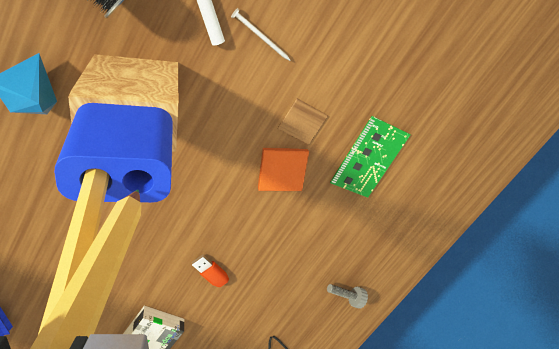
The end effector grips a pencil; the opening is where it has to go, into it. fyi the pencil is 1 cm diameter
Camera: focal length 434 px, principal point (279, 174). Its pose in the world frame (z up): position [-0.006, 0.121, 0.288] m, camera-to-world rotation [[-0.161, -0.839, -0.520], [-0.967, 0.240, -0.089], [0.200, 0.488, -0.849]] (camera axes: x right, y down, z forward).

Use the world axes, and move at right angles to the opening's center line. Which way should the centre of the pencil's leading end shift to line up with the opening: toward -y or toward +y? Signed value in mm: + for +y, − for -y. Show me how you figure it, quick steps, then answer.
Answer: Move to the right ≈ -0.2 mm, along [-0.41, -0.91, -0.01]
Move further from the camera ≈ -0.7 mm, along [-0.91, 0.41, -0.12]
y: -0.2 × -0.91 + -0.7 × 0.41 = -0.1 mm
Answer: -0.1

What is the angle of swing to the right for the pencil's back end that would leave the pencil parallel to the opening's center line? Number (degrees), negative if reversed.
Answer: +6

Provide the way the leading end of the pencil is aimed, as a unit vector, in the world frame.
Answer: [-0.24, 0.00, -0.97]

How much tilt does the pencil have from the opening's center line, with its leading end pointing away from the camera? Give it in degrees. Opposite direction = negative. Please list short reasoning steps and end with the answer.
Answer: Leading end at (137, 190)
50 mm back along its center line: (113, 240)
If it were straight, that would be at (126, 284)
The difference has a component of 36.2 px nearer to the camera
At about 2.16 px/mm, that's 36.2 / 2.16 = 16.8 mm
Its back end leans asin(16.8 / 50) = 20° that way, so its leading end points further from the camera
Answer: +20

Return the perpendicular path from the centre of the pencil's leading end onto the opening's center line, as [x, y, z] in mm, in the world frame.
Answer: [0.7, -0.1, 0.1]

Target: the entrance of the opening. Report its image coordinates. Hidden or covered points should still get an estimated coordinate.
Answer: (138, 182)

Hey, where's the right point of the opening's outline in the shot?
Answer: (153, 183)

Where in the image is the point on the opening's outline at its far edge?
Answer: (136, 193)

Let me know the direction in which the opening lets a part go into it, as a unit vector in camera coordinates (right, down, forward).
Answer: [-0.18, -0.59, 0.79]

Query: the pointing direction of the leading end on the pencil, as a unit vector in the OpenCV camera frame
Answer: [-0.16, -0.27, 0.95]

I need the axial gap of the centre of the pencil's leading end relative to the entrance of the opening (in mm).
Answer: 5.0 mm

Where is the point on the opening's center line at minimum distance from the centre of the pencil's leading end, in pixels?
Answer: (137, 189)

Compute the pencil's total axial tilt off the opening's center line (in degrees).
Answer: 21°
